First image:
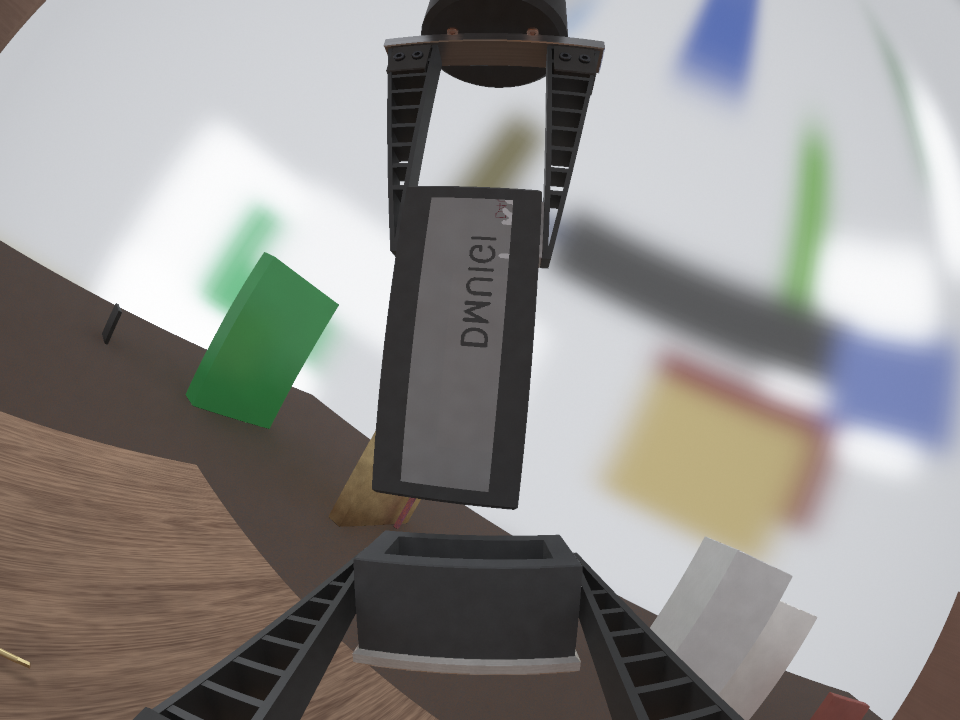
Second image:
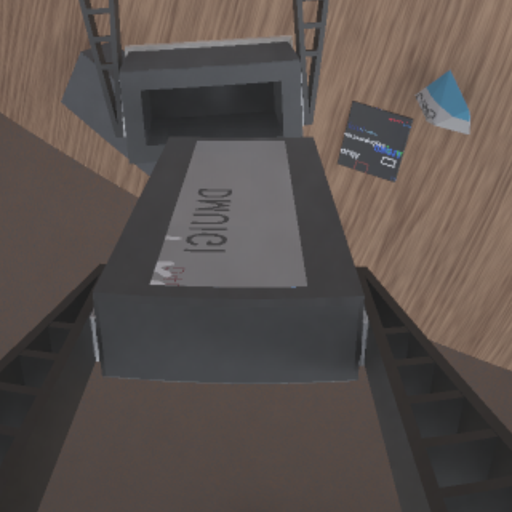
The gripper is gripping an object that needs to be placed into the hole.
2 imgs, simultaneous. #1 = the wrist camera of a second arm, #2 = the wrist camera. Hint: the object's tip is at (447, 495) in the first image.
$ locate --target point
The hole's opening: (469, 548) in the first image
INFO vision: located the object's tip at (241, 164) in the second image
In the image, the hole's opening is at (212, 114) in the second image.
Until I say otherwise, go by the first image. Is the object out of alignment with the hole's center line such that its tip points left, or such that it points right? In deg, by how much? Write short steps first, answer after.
Tip at (447, 495)
50 mm back along its center line: (461, 338)
If it were straight, that would be at (450, 340)
The difference has a component of 11.2 px right
At about 3.12 px/mm, that's 11.2 / 3.12 = 3.6 mm
Its tail end leans asin(3.6 / 50) = 4° that way, so its tip points left
Final answer: 4° left
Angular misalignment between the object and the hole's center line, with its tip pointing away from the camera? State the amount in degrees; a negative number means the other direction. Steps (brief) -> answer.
Tip at (447, 495)
50 mm back along its center line: (461, 338)
If it were straight, that would be at (450, 340)
The difference has a component of 3.6 px toward the camera
At about 0.72 px/mm, that's 3.6 / 0.72 = 5.0 mm
Its tail end leans asin(5.0 / 50) = 6° that way, so its tip points away from the camera
Final answer: 6
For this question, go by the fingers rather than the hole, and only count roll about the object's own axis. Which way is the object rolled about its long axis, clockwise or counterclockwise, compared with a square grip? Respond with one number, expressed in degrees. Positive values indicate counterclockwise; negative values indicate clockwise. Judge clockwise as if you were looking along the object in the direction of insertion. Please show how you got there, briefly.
Across its tip, its midline runs from (383, 486) to (513, 502)
Square in the fingers, that would run from (383, 486) to (513, 502)
So it's rolled about 0°
Final answer: 0
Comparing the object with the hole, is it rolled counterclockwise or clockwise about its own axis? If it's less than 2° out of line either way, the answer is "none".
Clockwise
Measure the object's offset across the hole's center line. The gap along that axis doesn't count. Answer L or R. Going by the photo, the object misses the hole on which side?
L
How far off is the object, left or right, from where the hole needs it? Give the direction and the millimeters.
6.8 mm left
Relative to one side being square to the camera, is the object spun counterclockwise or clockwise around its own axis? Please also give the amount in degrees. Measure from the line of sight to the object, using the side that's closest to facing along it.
8° clockwise
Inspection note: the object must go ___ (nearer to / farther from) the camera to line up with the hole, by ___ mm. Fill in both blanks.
Nearer to, 13.0 mm
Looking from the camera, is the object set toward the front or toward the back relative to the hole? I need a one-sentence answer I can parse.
It is set toward the back.
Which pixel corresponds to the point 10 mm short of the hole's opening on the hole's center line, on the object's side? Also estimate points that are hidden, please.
(469, 515)
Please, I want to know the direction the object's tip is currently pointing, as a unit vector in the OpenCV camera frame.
[-0.09, 0.99, -0.07]
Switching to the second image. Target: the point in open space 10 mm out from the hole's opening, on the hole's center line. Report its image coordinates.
(213, 124)
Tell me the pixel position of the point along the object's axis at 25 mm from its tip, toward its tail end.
(239, 192)
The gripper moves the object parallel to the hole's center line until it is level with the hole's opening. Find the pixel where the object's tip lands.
(238, 147)
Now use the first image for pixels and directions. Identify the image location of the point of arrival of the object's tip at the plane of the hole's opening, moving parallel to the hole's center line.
(446, 536)
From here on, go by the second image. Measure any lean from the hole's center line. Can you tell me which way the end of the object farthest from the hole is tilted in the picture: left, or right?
Left
